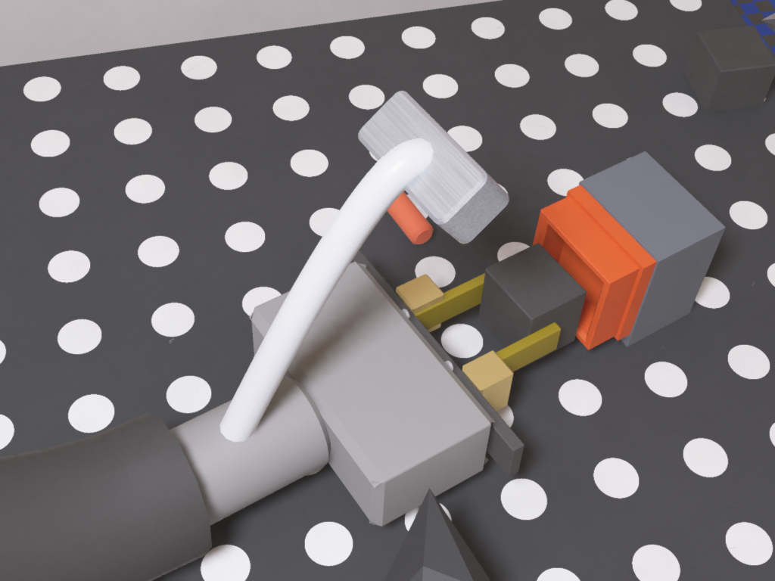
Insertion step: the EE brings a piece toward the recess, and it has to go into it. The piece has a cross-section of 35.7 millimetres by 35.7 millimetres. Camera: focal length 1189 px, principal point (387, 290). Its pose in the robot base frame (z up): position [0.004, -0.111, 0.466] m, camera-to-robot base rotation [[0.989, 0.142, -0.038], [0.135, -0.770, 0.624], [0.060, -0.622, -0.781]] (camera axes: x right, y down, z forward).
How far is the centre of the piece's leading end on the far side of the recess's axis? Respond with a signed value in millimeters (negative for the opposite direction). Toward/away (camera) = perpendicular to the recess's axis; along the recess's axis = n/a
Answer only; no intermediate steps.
4.7
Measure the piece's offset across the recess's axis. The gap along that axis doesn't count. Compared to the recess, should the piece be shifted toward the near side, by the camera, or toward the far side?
Toward the near side, 4.7 mm.
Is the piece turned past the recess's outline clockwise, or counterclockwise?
counterclockwise
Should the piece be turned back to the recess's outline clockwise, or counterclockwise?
clockwise
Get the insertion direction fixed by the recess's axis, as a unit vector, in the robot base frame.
[0.76, 0.65, 0.00]
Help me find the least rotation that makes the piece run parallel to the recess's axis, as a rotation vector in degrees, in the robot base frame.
[0, 0, 0]
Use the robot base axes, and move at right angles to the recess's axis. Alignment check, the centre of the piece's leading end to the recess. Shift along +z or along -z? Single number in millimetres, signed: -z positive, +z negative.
-5.5
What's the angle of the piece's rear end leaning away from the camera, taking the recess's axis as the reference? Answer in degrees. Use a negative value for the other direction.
0
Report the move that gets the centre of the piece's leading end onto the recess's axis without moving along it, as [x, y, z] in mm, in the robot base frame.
[-0.2, 0.3, 5.5]
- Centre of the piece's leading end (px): (557, 291)
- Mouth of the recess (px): (564, 281)
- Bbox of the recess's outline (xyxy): [531, 223, 600, 336]
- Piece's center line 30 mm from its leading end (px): (507, 316)
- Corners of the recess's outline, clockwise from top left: (545, 223), (600, 282), (583, 336), (531, 279)
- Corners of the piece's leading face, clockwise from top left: (540, 244), (586, 291), (574, 337), (531, 291)
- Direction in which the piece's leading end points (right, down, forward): [0.84, -0.39, 0.38]
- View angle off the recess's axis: 60°
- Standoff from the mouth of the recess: 3.2 mm
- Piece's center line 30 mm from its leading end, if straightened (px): (507, 316)
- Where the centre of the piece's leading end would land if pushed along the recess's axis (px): (562, 288)
